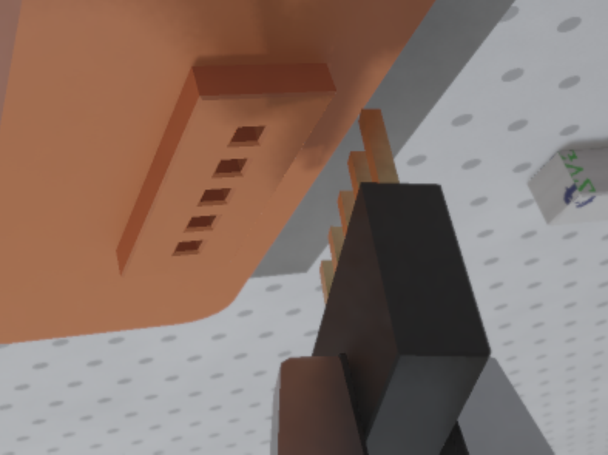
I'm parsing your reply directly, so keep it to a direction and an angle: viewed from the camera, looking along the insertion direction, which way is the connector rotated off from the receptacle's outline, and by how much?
counterclockwise 9°
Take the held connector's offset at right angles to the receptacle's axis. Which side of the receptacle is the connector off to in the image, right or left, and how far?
Right, 18 mm
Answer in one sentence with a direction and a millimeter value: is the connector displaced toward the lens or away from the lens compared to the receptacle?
It is displaced 1 mm toward the lens.
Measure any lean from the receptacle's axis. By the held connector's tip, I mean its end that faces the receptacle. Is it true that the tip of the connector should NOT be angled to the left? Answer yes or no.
no
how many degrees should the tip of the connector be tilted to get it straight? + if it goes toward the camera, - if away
+13°
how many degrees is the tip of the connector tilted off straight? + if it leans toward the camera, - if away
-13°
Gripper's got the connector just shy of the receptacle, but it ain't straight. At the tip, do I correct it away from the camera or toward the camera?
Toward
